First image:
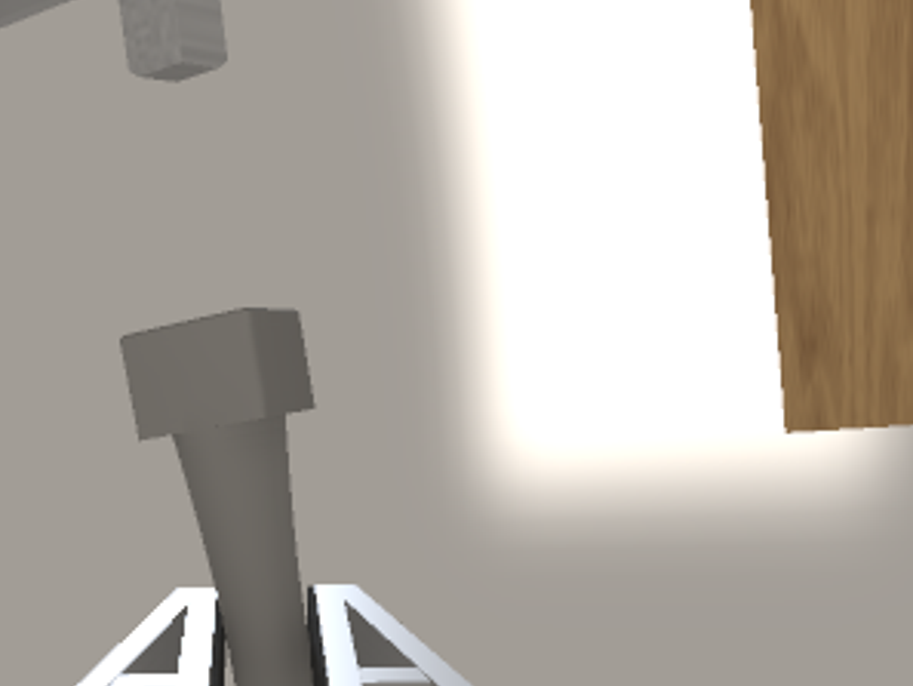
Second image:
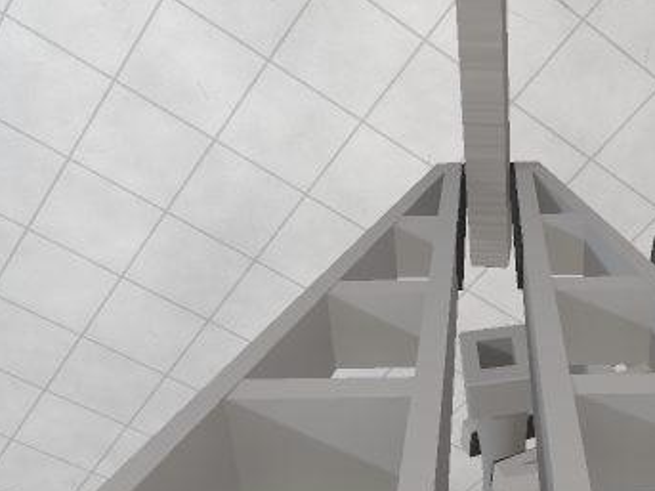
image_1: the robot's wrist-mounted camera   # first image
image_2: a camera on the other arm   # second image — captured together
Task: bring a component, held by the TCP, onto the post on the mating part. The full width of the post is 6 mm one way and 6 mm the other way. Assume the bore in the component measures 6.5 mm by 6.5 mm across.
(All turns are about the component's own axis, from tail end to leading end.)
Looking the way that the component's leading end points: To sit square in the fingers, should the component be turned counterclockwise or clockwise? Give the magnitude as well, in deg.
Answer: 23° clockwise

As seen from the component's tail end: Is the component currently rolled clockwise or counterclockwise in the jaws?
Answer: Counterclockwise

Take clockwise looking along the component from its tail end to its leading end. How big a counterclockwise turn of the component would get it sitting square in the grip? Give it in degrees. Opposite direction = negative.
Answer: -23

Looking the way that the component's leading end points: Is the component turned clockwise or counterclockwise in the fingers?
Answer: Counterclockwise
